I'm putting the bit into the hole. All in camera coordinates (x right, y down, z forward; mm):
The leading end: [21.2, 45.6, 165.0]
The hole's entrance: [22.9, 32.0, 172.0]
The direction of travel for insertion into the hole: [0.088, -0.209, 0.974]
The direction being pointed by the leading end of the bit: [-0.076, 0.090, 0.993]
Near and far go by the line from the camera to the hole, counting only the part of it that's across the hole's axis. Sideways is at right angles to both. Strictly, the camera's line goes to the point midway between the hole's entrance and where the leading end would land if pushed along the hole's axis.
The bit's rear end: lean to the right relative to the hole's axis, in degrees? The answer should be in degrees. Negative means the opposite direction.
11
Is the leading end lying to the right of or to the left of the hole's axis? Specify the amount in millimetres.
2.1 mm left
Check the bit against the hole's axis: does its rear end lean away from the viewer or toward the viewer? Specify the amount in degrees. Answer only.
16° toward
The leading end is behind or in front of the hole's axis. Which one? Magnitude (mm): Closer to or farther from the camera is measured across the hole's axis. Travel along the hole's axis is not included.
11.7 mm behind
